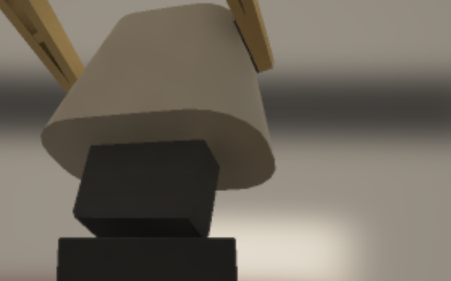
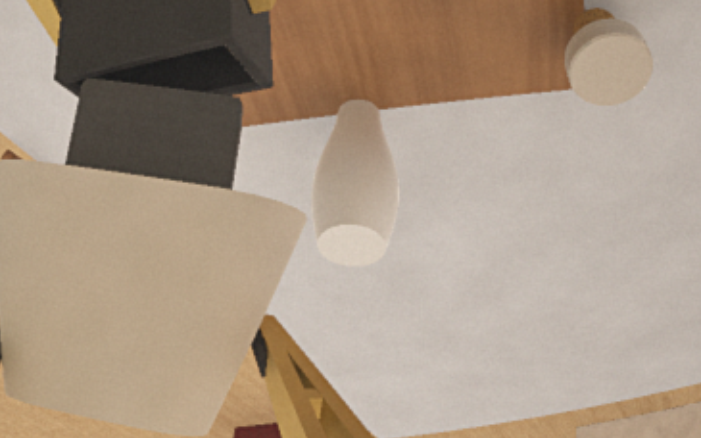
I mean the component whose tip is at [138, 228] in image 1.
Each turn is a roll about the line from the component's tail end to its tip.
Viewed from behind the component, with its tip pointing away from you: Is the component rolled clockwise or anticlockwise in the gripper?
anticlockwise
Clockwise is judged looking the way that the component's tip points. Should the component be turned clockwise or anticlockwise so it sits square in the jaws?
clockwise
